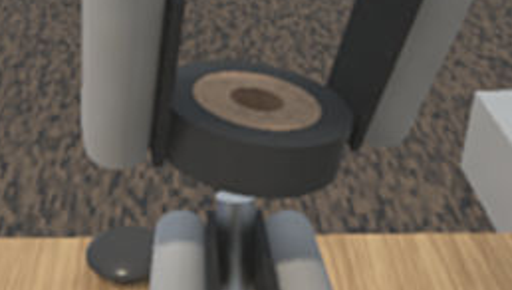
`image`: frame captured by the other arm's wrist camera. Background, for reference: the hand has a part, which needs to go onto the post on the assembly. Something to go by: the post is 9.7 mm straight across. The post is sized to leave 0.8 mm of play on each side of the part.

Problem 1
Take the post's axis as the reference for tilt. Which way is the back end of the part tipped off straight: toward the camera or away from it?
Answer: The back end is tipped toward the camera.
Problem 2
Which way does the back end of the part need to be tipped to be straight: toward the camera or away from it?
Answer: The back end needs to be tipped away from the camera.
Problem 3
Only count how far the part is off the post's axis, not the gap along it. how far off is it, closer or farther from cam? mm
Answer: closer, 18.6 mm
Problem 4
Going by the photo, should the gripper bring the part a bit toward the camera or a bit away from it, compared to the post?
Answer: A bit away from the camera, 18.6 mm.
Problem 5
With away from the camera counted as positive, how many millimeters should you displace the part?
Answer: 18.6 mm
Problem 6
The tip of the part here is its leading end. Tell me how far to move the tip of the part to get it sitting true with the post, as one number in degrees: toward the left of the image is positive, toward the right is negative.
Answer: -9°
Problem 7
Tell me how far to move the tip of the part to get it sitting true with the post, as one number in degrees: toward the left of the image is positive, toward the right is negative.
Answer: -9°
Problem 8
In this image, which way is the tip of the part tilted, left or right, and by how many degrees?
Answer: Left, 9 degrees
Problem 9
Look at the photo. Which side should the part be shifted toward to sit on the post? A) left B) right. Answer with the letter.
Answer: A
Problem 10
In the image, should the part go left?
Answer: Yes
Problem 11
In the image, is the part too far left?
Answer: No
